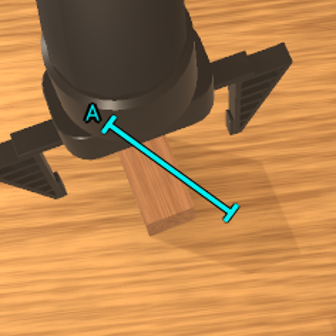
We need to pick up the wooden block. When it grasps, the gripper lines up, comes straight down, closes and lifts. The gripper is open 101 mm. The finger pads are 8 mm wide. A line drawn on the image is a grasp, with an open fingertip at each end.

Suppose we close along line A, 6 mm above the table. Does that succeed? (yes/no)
no
